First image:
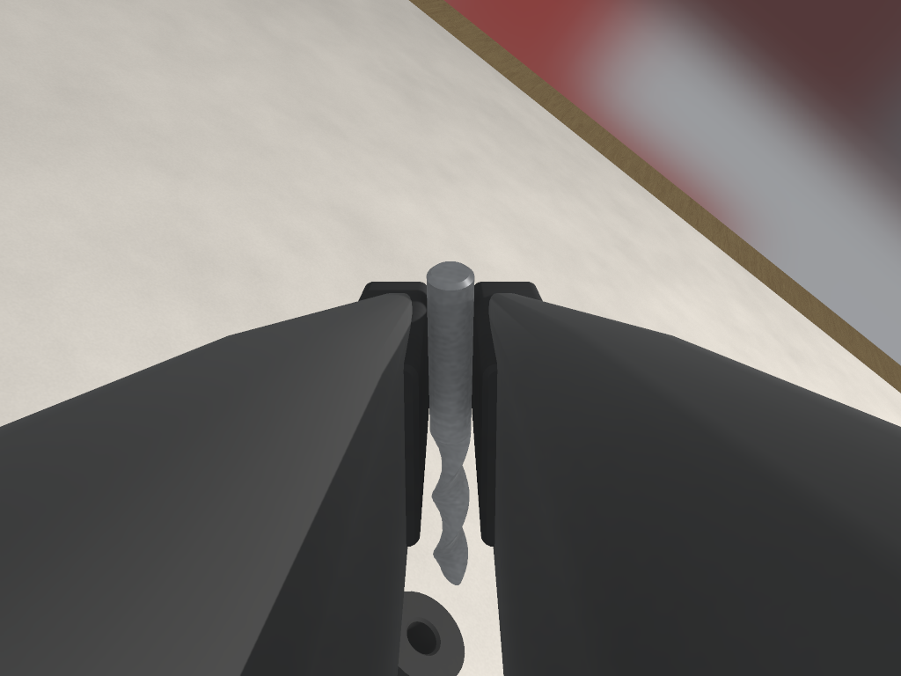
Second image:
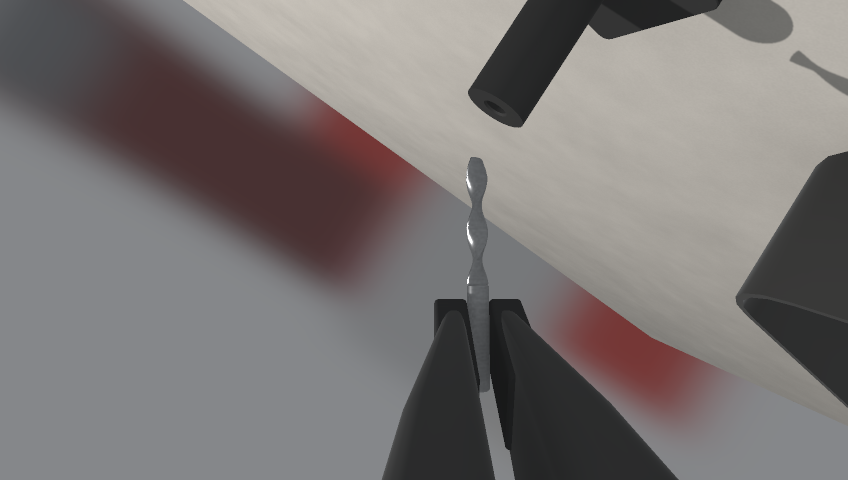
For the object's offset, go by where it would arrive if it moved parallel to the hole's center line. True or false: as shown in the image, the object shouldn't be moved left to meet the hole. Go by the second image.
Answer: False
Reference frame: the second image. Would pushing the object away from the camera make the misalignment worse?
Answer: Yes
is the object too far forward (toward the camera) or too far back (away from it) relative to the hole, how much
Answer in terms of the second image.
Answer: too far back, 3 mm
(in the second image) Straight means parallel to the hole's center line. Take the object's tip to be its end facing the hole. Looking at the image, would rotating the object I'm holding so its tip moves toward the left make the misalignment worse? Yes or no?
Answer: Yes
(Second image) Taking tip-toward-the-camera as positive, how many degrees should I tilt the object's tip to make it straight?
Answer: 5 degrees
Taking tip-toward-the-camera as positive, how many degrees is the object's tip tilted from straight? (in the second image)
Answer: -5 degrees
